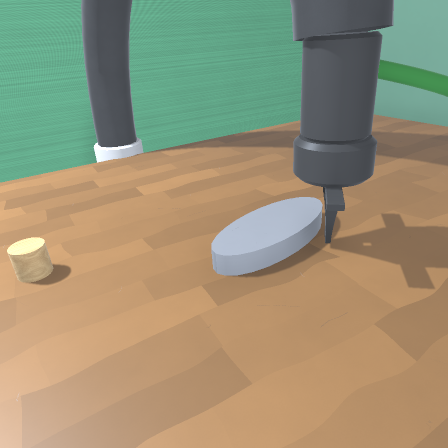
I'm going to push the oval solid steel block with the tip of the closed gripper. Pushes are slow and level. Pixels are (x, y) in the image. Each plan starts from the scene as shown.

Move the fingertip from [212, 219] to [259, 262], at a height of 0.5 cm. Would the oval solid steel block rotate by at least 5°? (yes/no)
yes

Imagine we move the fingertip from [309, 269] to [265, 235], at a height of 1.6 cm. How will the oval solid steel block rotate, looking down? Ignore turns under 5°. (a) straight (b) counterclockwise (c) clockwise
c

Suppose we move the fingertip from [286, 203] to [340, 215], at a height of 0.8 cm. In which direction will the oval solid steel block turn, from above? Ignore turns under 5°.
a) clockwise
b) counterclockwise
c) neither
a

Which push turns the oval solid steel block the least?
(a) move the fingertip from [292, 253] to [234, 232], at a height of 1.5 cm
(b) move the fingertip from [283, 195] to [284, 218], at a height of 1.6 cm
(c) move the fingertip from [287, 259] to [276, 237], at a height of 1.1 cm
(c)
